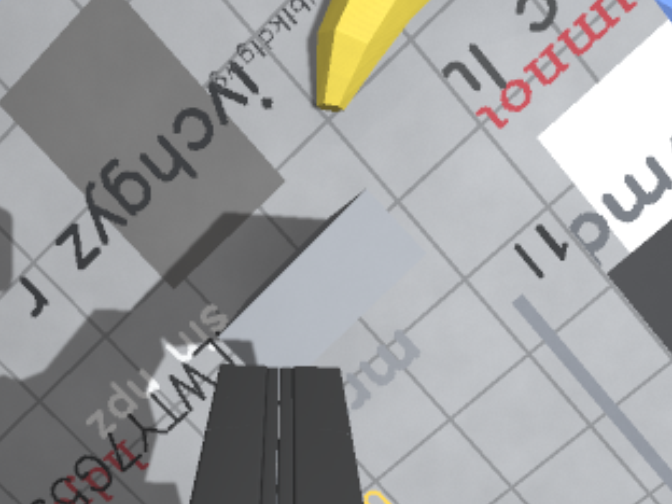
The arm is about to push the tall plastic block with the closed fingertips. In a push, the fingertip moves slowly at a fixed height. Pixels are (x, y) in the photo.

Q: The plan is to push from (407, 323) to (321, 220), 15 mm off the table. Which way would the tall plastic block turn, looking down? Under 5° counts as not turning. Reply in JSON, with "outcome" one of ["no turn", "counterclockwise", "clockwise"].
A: {"outcome": "counterclockwise"}
